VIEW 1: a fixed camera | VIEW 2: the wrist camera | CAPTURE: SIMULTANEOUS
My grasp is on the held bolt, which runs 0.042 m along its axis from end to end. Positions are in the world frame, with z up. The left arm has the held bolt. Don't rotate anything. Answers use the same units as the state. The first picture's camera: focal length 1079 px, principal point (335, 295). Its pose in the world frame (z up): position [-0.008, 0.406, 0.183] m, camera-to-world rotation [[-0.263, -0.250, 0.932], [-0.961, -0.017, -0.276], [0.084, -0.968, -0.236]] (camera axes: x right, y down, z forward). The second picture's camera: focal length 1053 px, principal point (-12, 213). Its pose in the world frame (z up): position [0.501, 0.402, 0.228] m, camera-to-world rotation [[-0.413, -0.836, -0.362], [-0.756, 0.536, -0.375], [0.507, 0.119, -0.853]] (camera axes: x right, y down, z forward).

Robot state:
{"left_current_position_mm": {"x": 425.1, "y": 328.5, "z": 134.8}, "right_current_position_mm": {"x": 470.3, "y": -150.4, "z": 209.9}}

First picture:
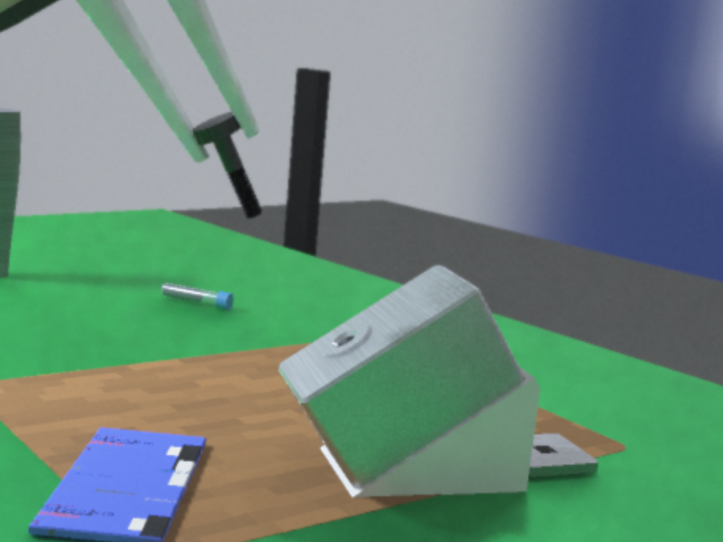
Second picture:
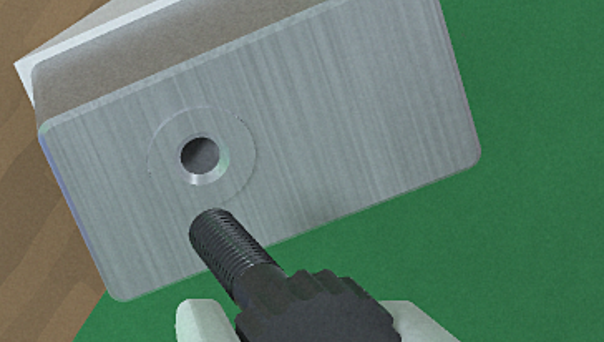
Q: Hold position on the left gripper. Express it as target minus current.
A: {"x": 0.0, "y": 0.0, "z": 0.0}
